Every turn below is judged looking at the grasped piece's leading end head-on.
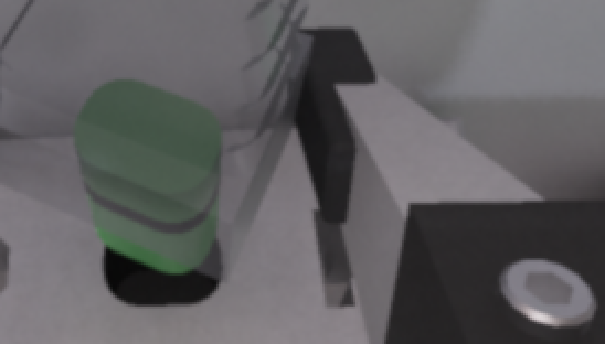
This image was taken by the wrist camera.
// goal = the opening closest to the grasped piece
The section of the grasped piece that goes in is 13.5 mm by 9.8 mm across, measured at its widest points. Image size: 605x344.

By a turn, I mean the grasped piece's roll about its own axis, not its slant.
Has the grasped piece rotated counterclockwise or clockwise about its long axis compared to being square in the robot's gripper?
counterclockwise
